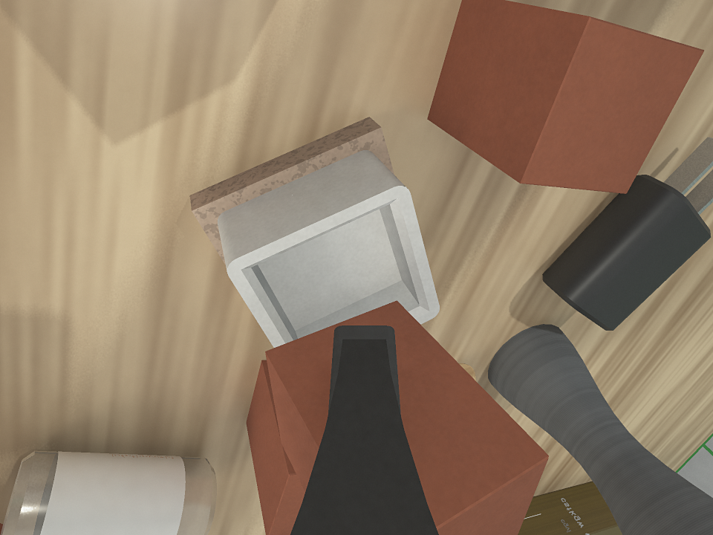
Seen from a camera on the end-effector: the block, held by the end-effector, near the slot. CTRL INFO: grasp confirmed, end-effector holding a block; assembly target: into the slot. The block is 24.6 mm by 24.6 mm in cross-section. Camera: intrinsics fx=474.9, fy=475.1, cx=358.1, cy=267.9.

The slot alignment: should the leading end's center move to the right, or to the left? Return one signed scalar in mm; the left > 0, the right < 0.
-8
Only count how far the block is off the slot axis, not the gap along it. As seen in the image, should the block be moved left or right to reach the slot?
Right
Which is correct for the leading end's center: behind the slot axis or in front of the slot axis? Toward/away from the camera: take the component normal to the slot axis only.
Behind
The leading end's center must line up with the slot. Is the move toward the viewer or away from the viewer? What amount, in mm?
Toward, 7 mm
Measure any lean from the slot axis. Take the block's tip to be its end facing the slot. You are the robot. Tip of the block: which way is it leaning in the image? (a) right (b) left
b
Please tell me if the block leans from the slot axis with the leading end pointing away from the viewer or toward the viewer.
Toward
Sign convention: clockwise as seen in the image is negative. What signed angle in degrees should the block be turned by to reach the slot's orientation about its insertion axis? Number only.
16
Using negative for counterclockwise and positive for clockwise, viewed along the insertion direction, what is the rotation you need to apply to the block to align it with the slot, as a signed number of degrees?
-16°
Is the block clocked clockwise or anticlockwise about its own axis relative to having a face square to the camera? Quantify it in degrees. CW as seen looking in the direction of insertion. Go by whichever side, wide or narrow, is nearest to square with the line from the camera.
Clockwise, 20 degrees
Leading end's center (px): (337, 373)
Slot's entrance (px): (346, 293)
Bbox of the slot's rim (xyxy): [252, 207, 422, 365]
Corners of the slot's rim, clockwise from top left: (252, 272), (392, 207), (422, 310), (307, 365)
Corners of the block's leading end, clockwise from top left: (264, 350), (396, 299), (391, 390), (281, 442)
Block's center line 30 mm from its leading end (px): (437, 518)
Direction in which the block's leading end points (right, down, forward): [-0.49, -0.51, 0.70]
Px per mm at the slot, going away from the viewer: 3.9
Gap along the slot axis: 11 mm
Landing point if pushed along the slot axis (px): (320, 333)
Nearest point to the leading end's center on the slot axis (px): (365, 330)
